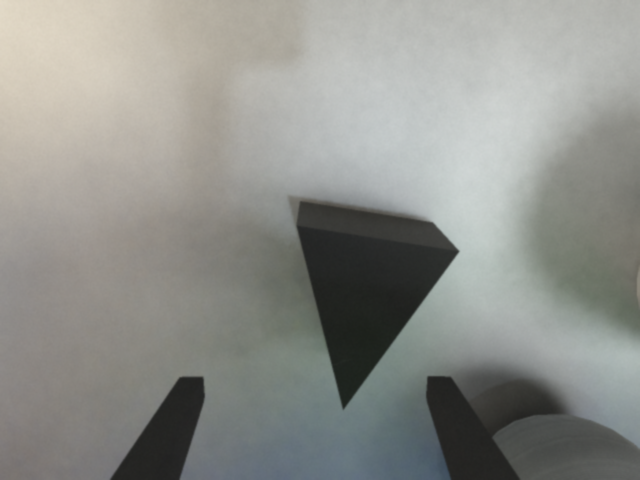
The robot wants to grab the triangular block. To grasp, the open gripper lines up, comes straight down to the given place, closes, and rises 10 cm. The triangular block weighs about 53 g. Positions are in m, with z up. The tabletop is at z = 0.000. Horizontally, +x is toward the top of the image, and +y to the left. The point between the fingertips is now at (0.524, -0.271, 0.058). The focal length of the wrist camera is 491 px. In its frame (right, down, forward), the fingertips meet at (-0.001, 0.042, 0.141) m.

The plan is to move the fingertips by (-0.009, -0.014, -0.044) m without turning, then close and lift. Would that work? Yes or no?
Yes

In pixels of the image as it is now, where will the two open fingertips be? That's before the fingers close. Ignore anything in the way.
(269, 341) and (438, 341)

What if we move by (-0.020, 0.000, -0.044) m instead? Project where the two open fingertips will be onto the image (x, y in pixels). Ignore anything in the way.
(232, 366) and (398, 366)

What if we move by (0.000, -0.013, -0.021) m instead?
(256, 350) and (451, 350)

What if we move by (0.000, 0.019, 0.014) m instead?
(118, 416) and (363, 416)

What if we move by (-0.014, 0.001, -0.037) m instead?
(226, 362) and (400, 361)

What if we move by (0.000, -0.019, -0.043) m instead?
(281, 320) and (452, 320)

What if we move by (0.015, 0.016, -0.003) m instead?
(144, 333) and (369, 333)

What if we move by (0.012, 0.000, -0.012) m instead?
(210, 329) and (420, 329)
